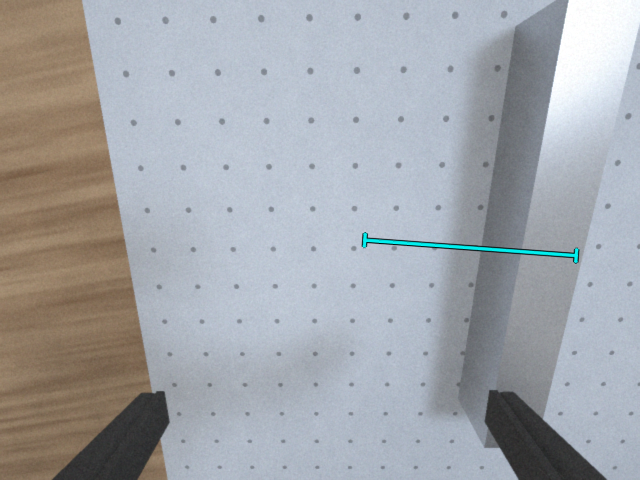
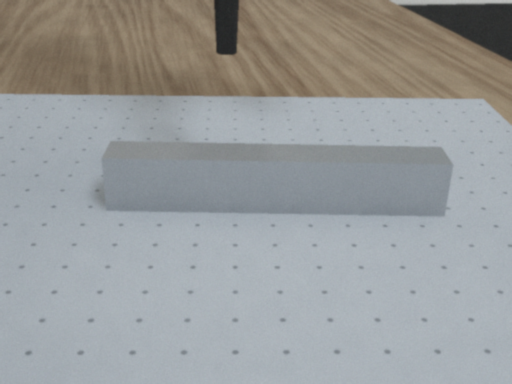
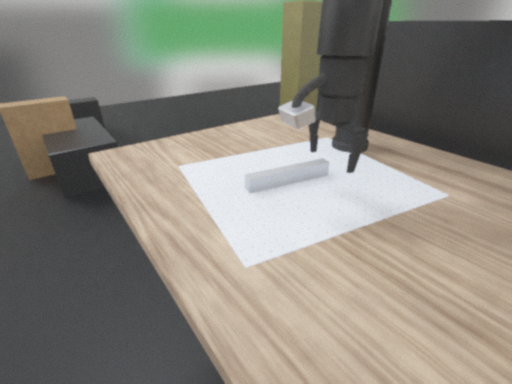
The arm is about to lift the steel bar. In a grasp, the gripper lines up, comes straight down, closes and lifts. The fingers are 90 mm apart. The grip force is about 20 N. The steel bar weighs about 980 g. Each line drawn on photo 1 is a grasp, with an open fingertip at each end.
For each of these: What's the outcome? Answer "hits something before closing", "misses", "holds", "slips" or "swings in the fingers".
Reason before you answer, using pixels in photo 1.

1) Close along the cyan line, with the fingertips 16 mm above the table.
Open fingertips: (364, 240) and (576, 255)
Way in: clear.
The fingers overlap it by 14 mm from their tips.
Width at the pads: 23 mm
Once gripped, the pads press on it head-on.
Weight: about 980 g
Center of mass: (526, 251), 1 mm horizontally from the middle of where it's gripped
The pads can hold that.
Answer: holds
